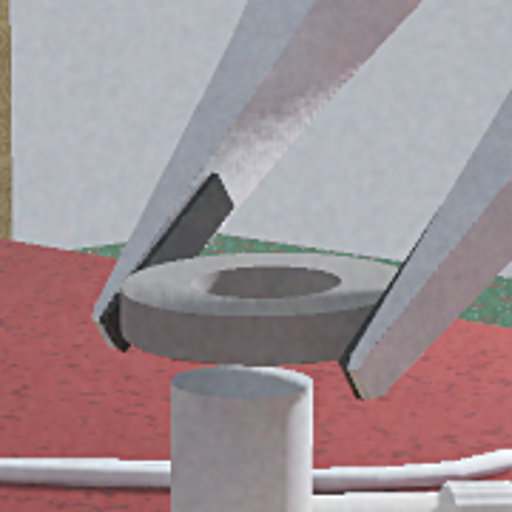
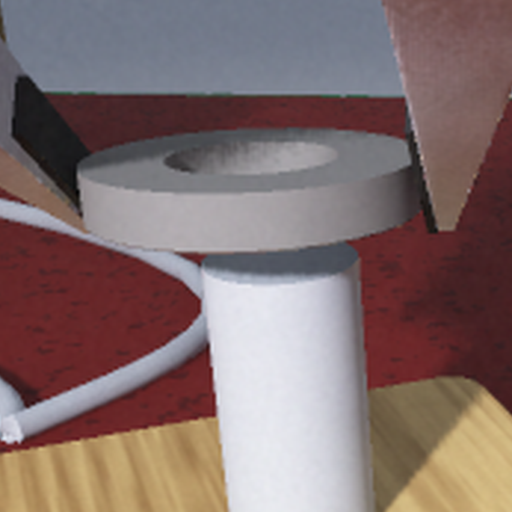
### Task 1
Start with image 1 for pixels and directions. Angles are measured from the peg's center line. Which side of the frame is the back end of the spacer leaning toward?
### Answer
Left

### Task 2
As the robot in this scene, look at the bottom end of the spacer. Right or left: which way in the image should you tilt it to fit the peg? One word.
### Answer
left

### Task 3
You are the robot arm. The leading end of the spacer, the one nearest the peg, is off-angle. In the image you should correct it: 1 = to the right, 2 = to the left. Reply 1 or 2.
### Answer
2

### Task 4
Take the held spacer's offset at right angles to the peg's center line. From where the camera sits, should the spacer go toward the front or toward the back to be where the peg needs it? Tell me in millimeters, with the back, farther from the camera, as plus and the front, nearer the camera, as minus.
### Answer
-1.6 mm

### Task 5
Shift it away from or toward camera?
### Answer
Toward

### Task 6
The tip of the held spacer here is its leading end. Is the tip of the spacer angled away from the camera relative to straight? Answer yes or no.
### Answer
yes

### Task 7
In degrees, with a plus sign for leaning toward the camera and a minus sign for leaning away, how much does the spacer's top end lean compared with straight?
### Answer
+2°

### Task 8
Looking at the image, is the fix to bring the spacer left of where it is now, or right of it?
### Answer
The fix is to bring it left.

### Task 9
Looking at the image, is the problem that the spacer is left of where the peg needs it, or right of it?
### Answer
It's right of it.
